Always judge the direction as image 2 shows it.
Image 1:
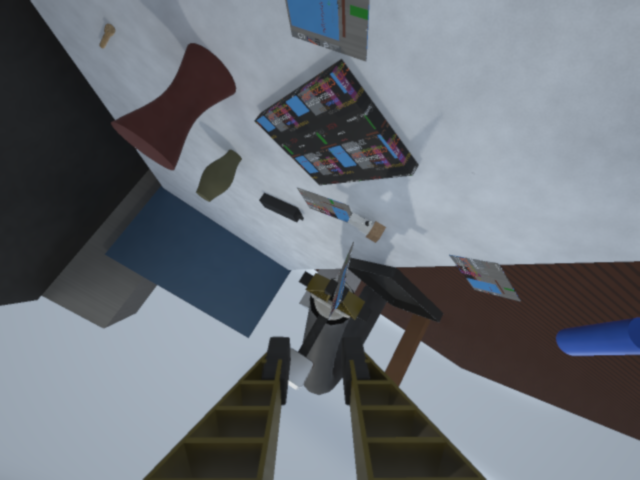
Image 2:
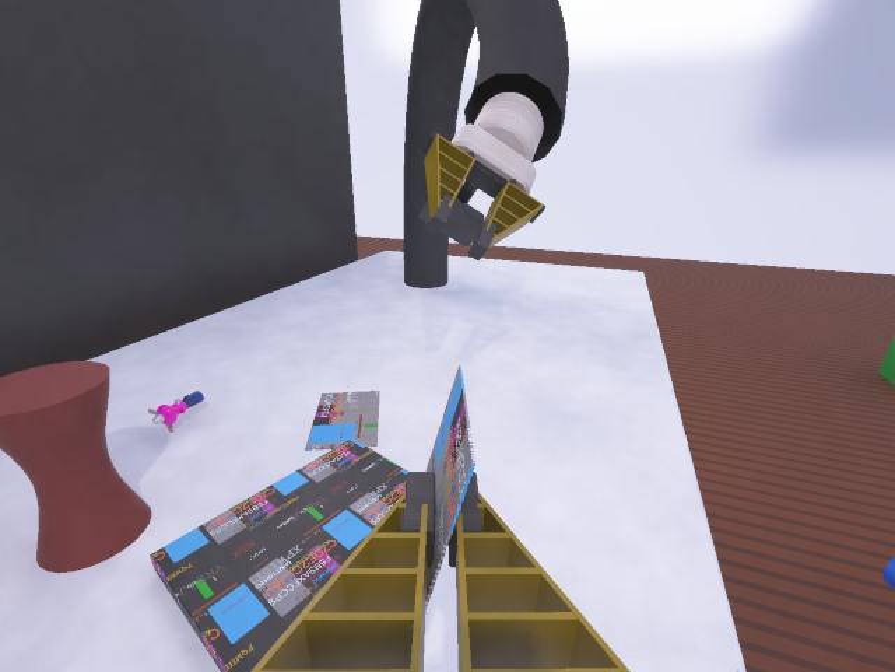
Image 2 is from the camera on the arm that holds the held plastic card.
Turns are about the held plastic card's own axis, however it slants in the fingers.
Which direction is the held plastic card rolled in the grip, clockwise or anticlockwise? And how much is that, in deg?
16.2° clockwise
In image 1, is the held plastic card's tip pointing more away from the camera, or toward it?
toward
